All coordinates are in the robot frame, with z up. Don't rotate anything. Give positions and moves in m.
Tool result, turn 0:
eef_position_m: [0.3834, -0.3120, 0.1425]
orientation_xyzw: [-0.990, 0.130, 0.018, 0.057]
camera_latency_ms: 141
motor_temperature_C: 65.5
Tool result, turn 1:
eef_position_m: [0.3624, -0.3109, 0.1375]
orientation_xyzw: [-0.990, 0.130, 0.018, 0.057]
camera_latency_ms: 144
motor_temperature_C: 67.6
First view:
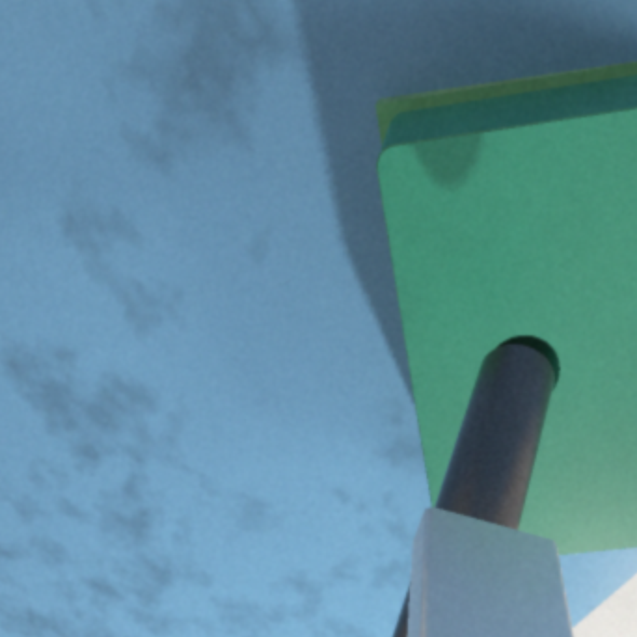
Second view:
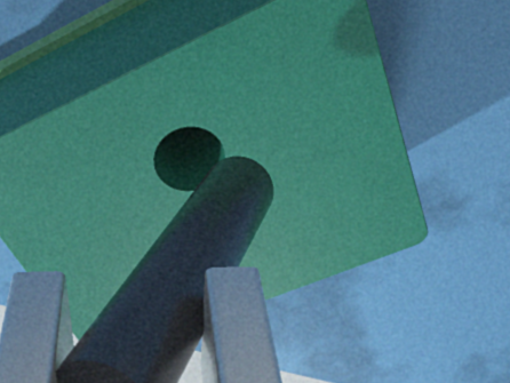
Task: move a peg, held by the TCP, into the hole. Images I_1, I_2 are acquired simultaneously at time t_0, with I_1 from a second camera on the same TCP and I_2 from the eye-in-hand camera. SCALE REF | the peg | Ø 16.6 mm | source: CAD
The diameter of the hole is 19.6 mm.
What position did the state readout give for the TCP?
[0.3624, -0.3109, 0.1375]

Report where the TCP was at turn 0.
[0.3834, -0.3120, 0.1425]
